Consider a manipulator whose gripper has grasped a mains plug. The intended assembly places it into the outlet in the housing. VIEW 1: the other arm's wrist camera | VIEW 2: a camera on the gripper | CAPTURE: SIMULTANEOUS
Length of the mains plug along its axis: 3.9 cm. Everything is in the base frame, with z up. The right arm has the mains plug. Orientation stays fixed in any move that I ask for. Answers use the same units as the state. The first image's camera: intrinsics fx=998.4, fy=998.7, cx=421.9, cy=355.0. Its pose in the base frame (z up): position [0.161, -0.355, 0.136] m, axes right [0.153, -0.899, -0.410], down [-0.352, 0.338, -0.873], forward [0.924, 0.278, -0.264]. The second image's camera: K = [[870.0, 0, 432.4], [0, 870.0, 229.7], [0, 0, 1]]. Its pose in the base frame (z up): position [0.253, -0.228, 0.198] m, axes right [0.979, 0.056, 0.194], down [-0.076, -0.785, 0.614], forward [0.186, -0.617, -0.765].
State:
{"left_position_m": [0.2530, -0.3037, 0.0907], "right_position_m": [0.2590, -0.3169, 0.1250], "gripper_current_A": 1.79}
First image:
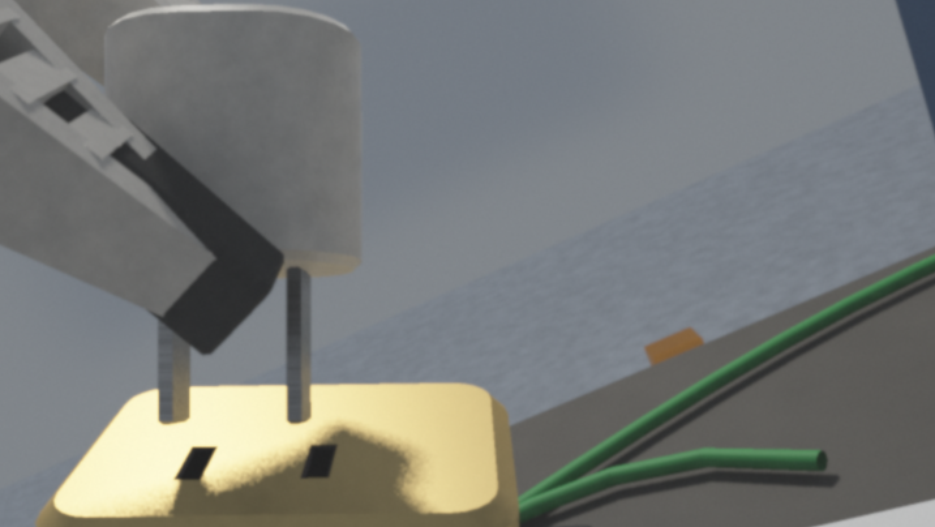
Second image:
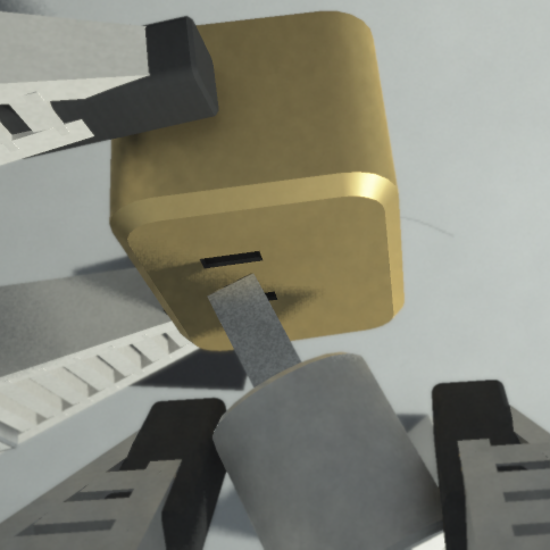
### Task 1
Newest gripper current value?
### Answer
1.79 A

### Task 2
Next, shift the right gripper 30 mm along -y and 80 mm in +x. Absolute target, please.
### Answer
[0.3390, -0.3469, 0.1250]

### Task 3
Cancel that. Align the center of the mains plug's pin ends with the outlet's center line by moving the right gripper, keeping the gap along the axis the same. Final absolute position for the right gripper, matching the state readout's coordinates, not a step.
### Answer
[0.2592, -0.3185, 0.1243]
